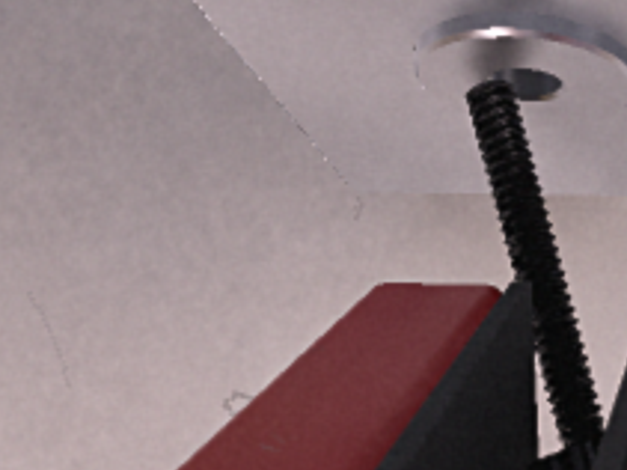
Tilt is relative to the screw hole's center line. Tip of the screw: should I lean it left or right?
Right.

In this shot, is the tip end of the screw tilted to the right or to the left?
It's tilted to the left.

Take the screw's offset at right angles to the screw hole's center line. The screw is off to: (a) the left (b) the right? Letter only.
a

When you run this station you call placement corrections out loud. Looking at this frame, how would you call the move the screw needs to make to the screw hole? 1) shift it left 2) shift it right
2

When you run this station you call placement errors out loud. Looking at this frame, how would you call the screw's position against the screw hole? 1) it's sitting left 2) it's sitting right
1
